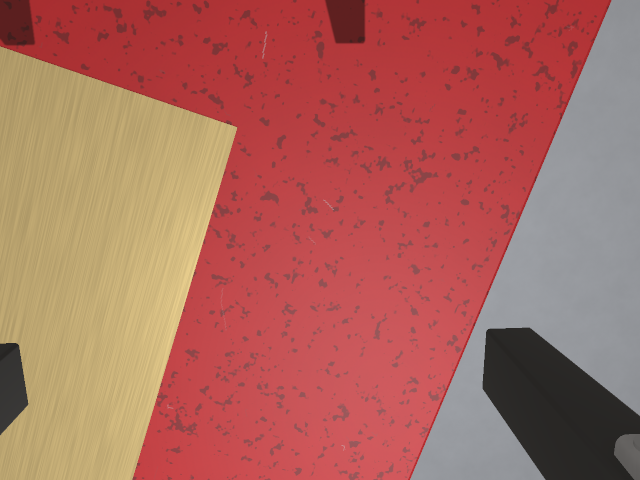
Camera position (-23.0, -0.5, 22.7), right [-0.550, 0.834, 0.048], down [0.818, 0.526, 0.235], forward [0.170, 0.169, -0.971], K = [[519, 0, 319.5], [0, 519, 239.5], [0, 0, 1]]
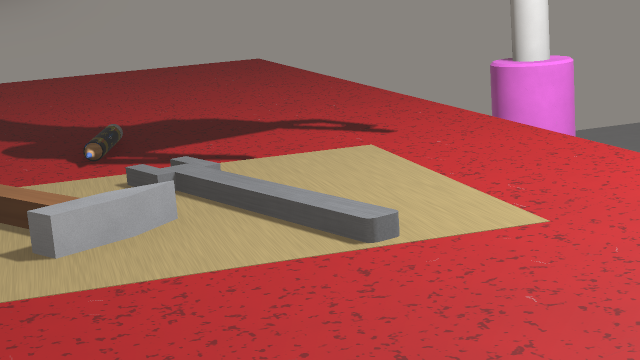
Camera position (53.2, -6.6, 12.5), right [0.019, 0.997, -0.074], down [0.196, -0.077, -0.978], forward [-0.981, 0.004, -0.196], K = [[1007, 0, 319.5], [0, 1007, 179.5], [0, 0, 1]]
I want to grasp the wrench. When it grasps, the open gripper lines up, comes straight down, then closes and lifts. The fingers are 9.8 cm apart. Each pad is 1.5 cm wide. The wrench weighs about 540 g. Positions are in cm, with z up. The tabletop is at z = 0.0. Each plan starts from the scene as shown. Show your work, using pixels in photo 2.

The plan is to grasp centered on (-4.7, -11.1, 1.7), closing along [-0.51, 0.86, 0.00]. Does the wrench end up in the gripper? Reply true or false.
Open fingertips: (160, 187) and (309, 160)
Their height above the table: 1.7 cm
Way in: clear.
Between the pads: nothing. They close 0.5 cm short of it.
Answer: false

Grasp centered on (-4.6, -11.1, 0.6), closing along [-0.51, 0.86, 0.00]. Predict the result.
Open fingertips: (162, 207) and (311, 178)
Their height above the table: 0.6 cm
Way in: clear.
The fingers overlap it by 0.7 cm from their tips.
Width at the pads: 2.0 cm
Once gripped, the pads press on it head-on.
Weight: about 540 g
Center of mass: (242, 191), 0.1 cm horizontally from the middle of where it's gripped
The pads can hold that.
Answer: It's held firmly, and lifts cleanly.
